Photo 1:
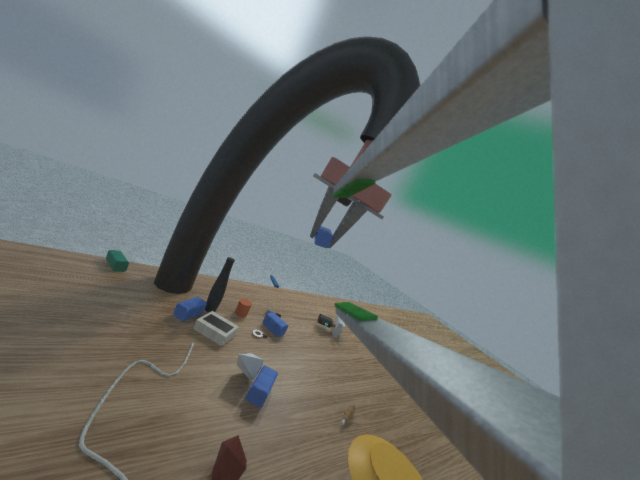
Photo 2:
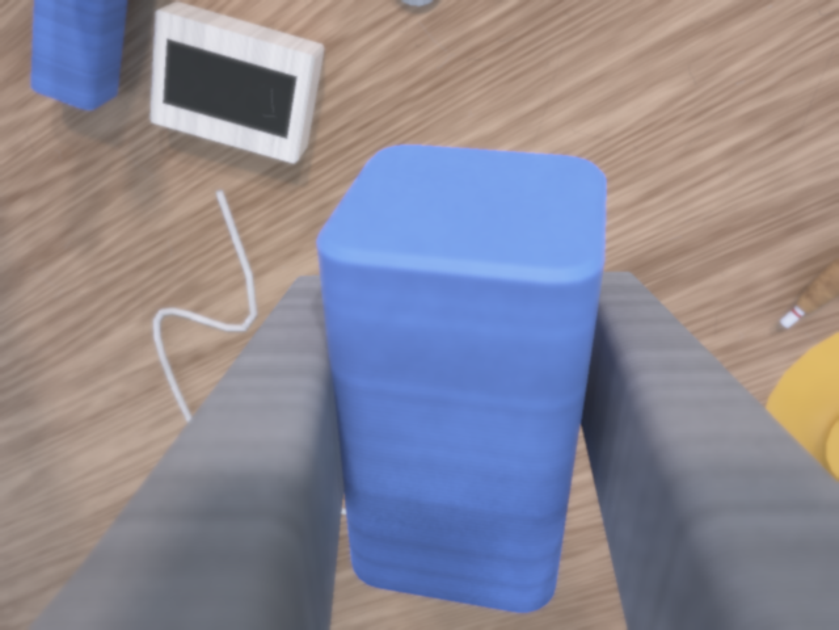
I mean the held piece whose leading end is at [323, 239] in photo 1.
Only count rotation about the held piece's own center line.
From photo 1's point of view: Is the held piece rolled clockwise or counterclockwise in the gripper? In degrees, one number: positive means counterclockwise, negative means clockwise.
12.1
